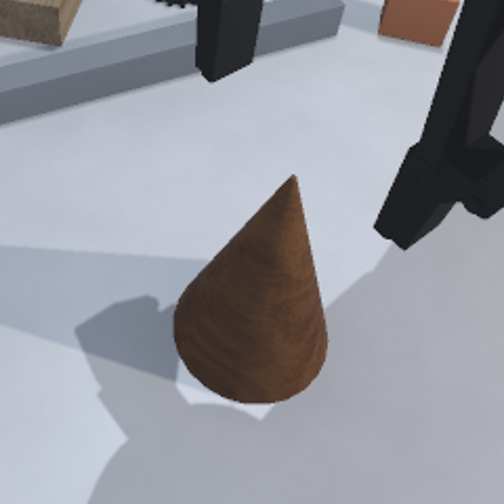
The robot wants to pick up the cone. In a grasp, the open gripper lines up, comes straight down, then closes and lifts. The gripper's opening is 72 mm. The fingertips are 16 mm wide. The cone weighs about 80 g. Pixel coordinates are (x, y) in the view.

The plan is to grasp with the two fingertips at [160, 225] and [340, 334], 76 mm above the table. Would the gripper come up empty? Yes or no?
Yes
